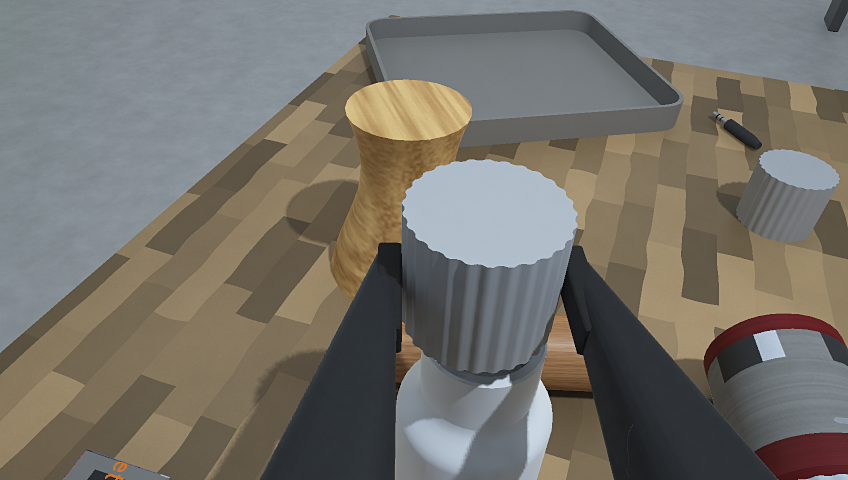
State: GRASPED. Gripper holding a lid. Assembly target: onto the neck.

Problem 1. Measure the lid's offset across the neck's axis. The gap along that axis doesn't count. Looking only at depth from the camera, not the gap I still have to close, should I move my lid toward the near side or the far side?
Toward the far side.

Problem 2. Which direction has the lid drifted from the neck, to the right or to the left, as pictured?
It has drifted to the left.

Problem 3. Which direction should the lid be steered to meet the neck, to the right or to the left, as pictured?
It should be steered to the right.

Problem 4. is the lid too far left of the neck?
yes
